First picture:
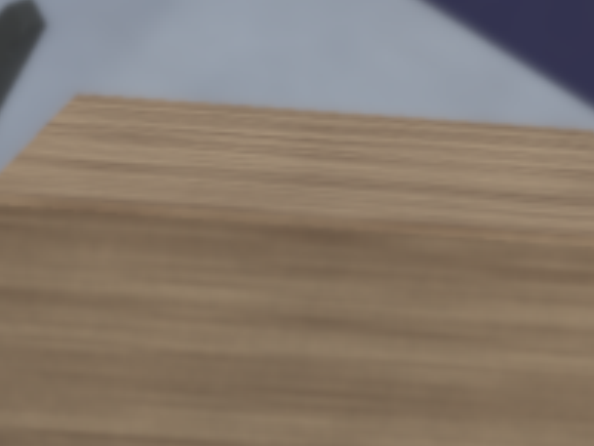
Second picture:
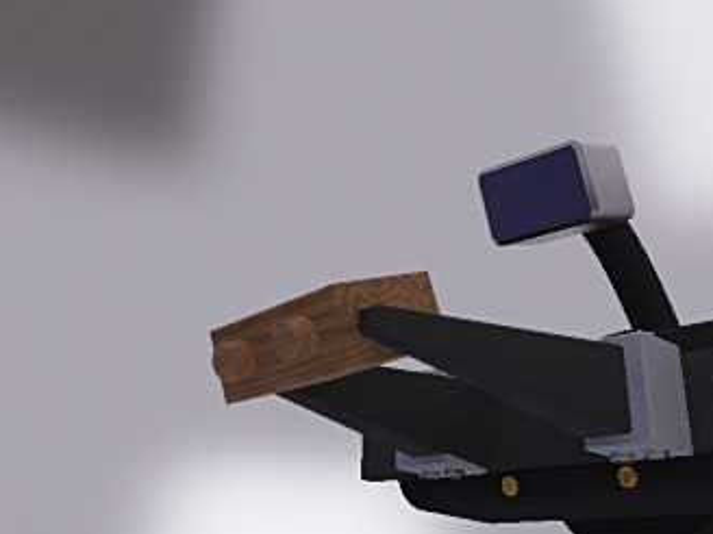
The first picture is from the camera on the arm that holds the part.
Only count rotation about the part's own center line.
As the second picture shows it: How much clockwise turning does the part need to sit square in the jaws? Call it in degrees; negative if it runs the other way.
4.0
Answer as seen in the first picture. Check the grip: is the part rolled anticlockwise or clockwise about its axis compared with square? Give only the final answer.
Clockwise
